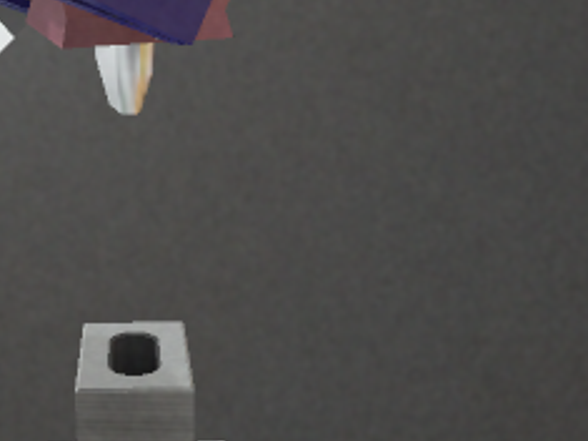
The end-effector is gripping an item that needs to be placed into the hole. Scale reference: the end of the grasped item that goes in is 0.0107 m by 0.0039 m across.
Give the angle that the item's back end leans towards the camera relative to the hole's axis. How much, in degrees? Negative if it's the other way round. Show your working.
If it were straight, the item would be seen about 82° from end-on
It's seen about 77° from end-on
Its back end leans 82 - 77 = 5° closer to the camera, so its tip points farther from the camera
Answer: 5

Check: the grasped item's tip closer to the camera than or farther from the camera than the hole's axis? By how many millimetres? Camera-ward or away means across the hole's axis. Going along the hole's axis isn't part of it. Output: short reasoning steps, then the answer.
Tip at (124, 107), hole at (134, 352)
Gap along the axis ≈ 29.0 mm
Pushed straight in, it lands at (129, 366)
Its miss has a component of 13.7 px closer to the camera
Scale that way ≈ 3.53 px/mm
Offset = 13.7 / 3.53 = 3.9 mm
Answer: 3.9 mm closer

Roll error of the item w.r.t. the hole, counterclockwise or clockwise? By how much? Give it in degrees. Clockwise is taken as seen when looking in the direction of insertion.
17° counterclockwise

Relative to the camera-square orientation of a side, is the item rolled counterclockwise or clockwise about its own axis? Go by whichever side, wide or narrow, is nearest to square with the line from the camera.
Counterclockwise
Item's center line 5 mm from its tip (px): (123, 56)
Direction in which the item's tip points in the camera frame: [0.01, 0.89, 0.46]
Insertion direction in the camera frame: [0.01, 0.92, 0.38]
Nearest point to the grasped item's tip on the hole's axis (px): (130, 102)
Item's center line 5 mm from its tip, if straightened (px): (123, 56)
